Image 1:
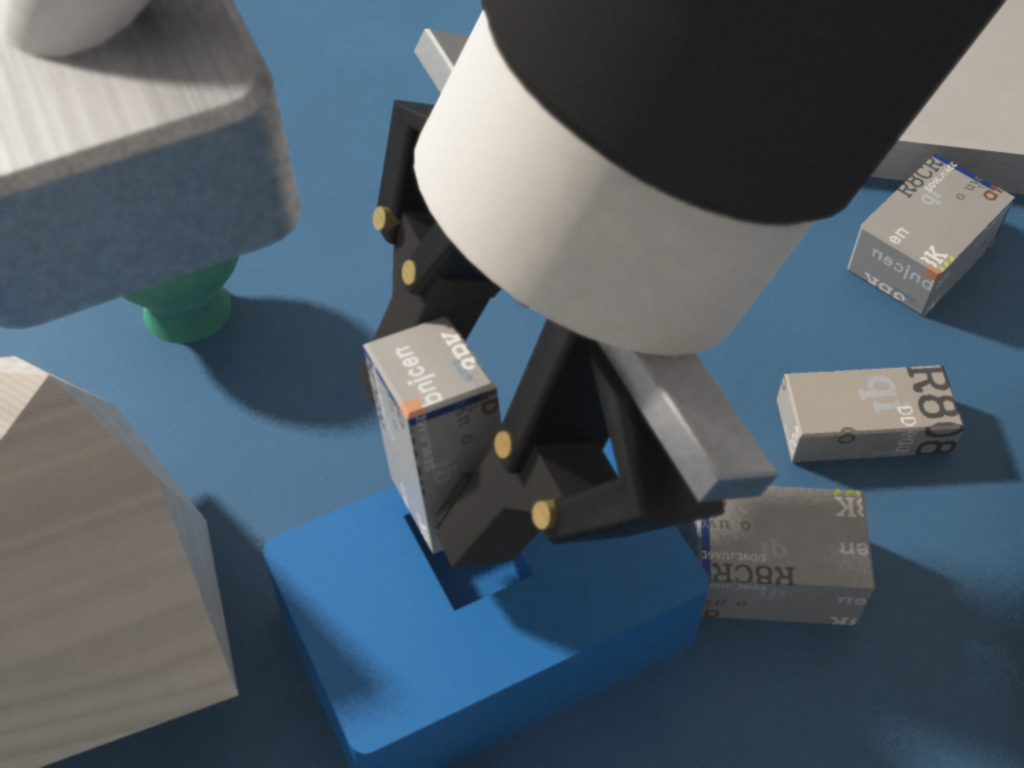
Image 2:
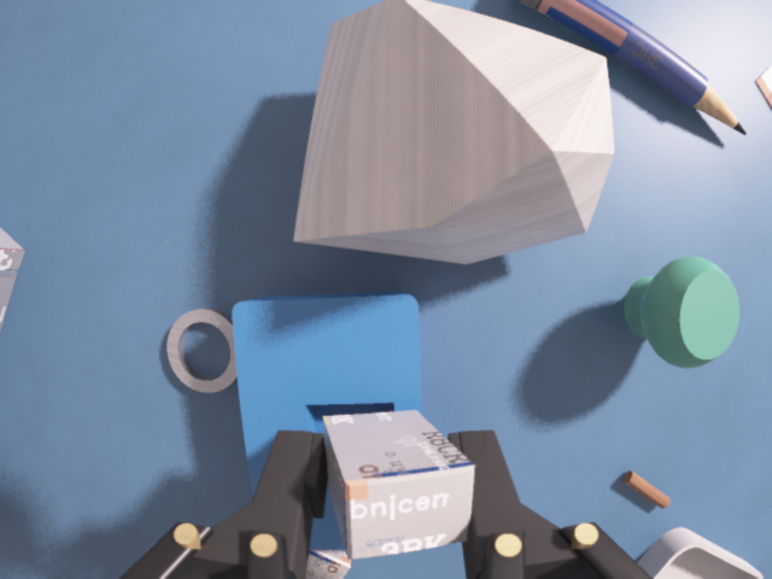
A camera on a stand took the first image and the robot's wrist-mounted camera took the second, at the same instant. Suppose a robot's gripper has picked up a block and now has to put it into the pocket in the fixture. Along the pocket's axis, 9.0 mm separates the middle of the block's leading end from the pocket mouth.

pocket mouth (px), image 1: [467, 544]
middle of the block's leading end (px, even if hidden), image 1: [451, 501]
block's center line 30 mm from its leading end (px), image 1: [432, 389]
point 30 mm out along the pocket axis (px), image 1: [464, 464]
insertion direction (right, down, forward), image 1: [-0.01, 0.59, 0.81]
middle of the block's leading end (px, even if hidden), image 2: [370, 443]
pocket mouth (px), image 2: [351, 434]
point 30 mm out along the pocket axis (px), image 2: [340, 484]
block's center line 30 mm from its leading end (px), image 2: [402, 500]
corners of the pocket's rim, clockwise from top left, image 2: [305, 404], [394, 402], [396, 461], [310, 463]
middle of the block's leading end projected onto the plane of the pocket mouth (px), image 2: [371, 431]
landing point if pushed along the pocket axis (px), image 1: [452, 524]
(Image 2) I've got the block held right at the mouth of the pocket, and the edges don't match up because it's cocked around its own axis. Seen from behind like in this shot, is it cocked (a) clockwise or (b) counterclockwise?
a
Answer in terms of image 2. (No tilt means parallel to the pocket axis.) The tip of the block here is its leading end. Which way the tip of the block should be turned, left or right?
It should be turned to the right.
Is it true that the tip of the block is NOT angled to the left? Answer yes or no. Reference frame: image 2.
no
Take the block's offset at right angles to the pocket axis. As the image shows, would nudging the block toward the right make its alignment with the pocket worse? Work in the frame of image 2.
Yes
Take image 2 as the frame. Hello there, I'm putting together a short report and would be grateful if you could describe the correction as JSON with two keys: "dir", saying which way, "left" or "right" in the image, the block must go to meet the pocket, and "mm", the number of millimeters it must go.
{"dir": "left", "mm": 5.4}
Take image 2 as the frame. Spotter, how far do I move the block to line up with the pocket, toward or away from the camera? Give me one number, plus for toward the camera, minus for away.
-1.7 mm
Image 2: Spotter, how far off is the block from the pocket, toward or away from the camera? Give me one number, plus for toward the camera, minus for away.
+1.7 mm
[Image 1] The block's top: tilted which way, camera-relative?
Away from the camera.
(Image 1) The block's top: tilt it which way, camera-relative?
Toward the camera.
